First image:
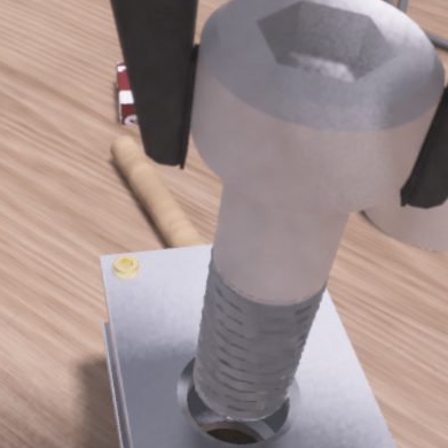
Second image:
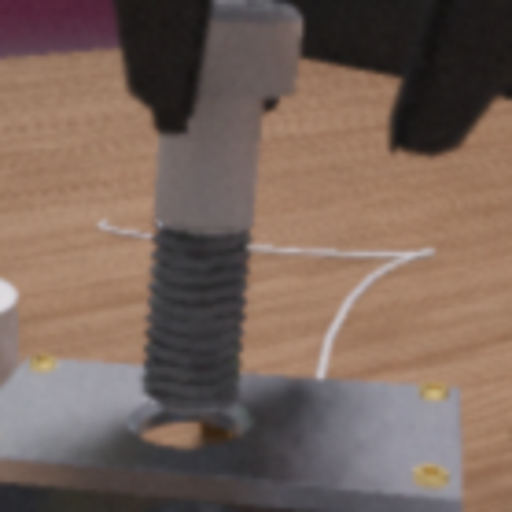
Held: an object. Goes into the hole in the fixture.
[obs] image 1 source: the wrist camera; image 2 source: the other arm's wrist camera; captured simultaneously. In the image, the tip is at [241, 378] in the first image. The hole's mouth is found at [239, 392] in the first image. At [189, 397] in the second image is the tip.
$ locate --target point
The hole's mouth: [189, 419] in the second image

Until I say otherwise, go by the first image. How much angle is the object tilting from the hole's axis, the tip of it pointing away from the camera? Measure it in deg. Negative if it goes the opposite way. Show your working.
If it were straight, the object would be seen about 37° from end-on
It's seen about 33° from end-on
Its top leans 37 - 33 = 4° towards the camera, so its tip points away from the camera
Final answer: 4

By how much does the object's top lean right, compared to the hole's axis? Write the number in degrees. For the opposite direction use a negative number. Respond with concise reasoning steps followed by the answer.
Tip at [241, 378]
50 mm back along its center line: [285, 199]
If it were straight, that would be at [273, 182]
The difference has a component of 14.7 px right
At about 6.61 px/mm, that's 14.7 / 6.61 = 2.2 mm
Its top leans asin(2.2 / 50) = 3° that way, so its tip points left
Final answer: 3

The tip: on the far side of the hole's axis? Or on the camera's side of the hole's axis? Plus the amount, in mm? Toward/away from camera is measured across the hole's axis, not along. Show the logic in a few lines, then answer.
The first image: tip at [241, 378], hole at [239, 392]
The second image: tip at [189, 397], hole at [189, 419]
Let g be the gap along the axis, d the offset away from the first image's camera, and s the offset to the right in the first image
s ≈ 0.0 mm
In the first image it looks 2.8 mm out along the axis: 0.58 g + 0.81 d = 2.8
In the second image it looks 4.5 mm out along the axis: 0.92 g + 0.22 d + 0.34 s = 4.5
Solving: g = 4.9 mm, d = -0.1 mm
Final answer: camera's side, 0.1 mm
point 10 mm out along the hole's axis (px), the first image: [244, 362]
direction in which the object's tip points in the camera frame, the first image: [-0.10, 0.68, 0.73]
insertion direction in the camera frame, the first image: [-0.07, 0.73, 0.68]
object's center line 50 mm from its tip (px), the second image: [208, 150]
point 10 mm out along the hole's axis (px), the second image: [189, 372]
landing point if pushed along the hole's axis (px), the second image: [189, 420]
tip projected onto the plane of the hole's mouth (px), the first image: [238, 393]
